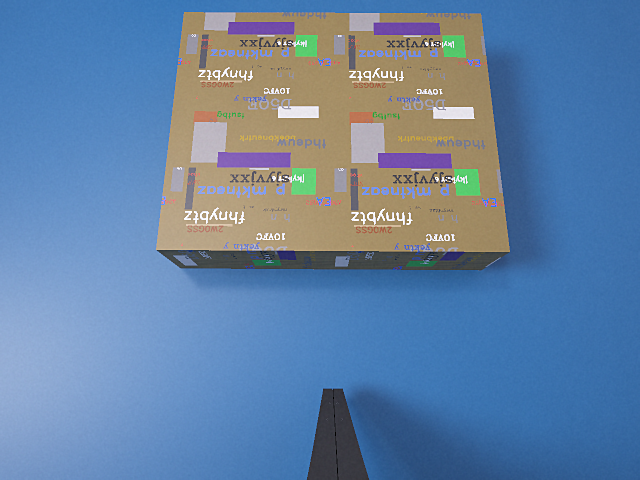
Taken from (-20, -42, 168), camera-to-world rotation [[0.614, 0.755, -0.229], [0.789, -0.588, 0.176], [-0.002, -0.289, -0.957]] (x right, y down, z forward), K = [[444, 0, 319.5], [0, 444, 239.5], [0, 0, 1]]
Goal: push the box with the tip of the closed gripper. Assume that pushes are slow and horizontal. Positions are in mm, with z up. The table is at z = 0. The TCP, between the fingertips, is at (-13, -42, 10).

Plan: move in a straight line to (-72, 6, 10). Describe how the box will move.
It slides along with almost no turn.
